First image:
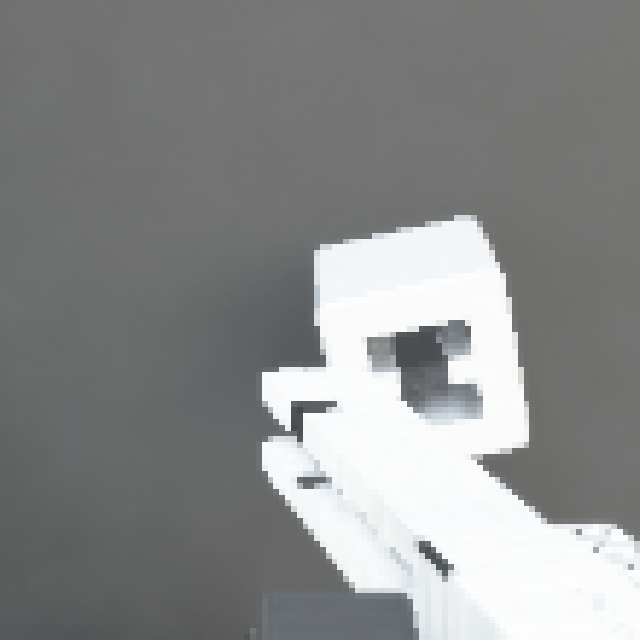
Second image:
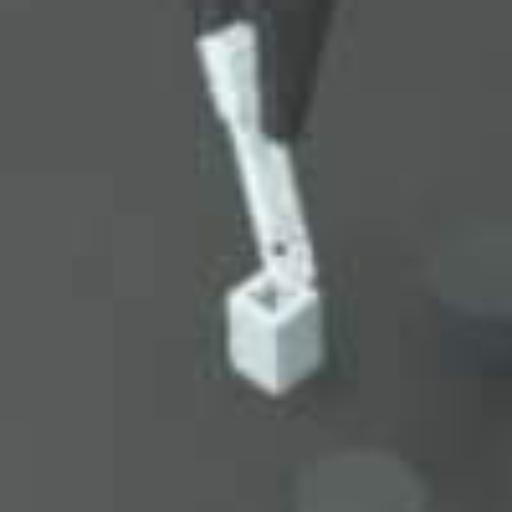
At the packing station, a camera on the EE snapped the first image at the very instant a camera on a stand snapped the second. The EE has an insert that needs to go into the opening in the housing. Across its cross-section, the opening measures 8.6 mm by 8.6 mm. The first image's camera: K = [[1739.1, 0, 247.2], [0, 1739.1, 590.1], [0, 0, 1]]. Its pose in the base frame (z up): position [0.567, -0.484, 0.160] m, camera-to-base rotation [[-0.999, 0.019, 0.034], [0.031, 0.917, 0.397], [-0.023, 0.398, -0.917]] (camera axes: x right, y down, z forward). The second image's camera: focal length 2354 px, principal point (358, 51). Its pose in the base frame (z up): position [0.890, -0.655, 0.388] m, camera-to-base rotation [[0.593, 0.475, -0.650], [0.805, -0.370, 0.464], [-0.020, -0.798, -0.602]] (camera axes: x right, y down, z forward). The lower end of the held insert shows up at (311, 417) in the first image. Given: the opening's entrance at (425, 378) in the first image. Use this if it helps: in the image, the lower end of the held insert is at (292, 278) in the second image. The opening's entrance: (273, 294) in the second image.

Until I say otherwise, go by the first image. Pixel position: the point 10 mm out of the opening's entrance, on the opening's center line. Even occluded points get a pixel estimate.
(434, 415)

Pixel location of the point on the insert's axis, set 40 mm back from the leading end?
(488, 602)

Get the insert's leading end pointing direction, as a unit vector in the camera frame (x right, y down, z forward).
[-0.21, -0.34, 0.91]

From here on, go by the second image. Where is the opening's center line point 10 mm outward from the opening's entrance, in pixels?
(271, 262)

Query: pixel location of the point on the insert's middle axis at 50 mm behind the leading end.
(244, 83)

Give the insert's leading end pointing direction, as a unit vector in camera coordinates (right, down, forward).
[0.19, 0.87, 0.45]

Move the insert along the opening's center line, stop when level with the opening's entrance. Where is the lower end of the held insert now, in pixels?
(294, 319)

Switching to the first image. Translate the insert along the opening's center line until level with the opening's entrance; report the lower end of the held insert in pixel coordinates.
(309, 372)

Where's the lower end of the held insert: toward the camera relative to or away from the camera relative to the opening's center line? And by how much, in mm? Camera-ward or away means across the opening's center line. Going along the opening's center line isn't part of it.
toward, 2.0 mm

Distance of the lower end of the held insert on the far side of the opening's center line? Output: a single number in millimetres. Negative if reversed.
-2.0

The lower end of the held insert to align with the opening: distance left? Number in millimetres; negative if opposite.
-9.3

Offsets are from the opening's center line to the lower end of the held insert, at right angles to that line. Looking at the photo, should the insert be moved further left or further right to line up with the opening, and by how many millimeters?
Further right, 9.3 mm

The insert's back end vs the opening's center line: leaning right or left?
right

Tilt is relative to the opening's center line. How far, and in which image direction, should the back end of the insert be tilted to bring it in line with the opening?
13.7° to the left

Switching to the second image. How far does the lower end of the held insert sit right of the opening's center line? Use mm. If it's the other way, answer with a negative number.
4.5

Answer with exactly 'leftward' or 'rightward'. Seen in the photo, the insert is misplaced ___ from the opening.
rightward
